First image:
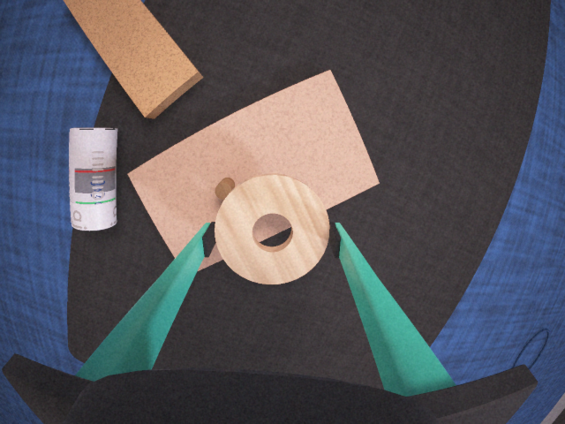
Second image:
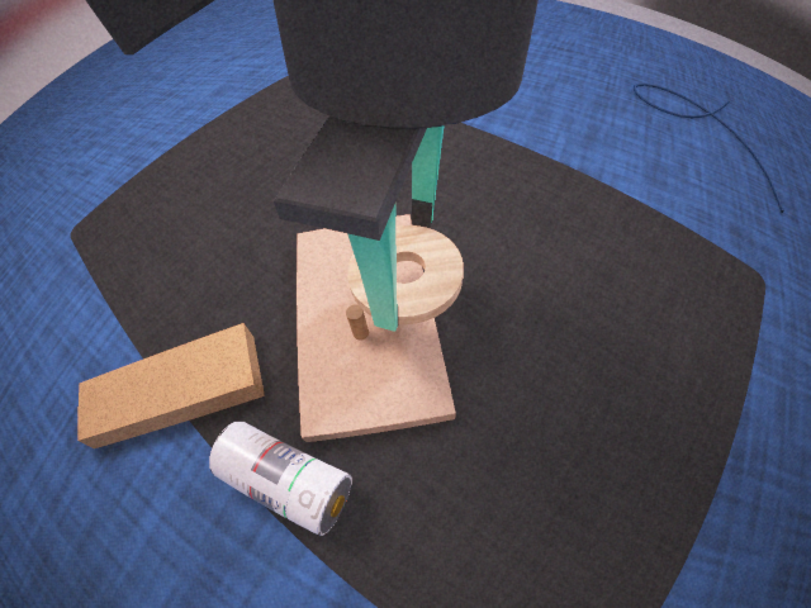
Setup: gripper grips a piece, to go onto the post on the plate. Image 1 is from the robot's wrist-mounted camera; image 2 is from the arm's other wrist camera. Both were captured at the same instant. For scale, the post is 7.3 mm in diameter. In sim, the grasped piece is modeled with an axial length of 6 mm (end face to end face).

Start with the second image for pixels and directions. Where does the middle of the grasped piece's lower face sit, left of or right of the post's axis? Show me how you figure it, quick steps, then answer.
Leading end at (406, 276), post at (354, 311)
Gap along the axis ≈ 3.0 mm
Pushed straight on, it lands at (406, 280)
Its miss has a component of 57.2 px right
Scale that way ≈ 2.39 px/mm
Offset = 57.2 / 2.39 = 23.9 mm
Answer: right

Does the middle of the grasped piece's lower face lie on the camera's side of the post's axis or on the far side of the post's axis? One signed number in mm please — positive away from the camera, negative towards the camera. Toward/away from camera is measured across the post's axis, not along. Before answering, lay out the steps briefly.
The second image: leading end at (406, 276), post at (354, 311)
The first image: leading end at (272, 228), post at (223, 191)
Let g be the gap along the axis, d the offset away from the second image's camera, and s the offset to the right in the second image
s ≈ 23.9 mm
In the second image it looks 8.0 mm out along the axis: 0.57 g + 0.82 d - 0.1 s = 8.0
In the first image it looks 1.5 mm out along the axis: 0.21 g - 0.88 d + 0.43 s = 1.5
Solving: g = 2.9 mm, d = 10.7 mm
Answer: 10.7

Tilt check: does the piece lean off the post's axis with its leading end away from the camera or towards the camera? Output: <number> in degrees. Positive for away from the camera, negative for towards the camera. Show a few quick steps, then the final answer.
Leading end at (406, 276)
10 mm back along its center line: (404, 261)
If it were straight, that would be at (404, 260)
The difference has a component of 0.1 px towards the camera
At about 1.91 px/mm, that's 0.1 / 1.91 = 0.1 mm
Its back end leans asin(0.1 / 10) = 1° that way, so its leading end points away from the camera
Answer: 1
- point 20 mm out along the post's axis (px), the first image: (216, 200)
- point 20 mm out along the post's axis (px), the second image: (345, 282)
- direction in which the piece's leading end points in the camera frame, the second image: [0.07, 0.55, 0.83]
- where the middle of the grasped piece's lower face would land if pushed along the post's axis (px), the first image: (271, 226)
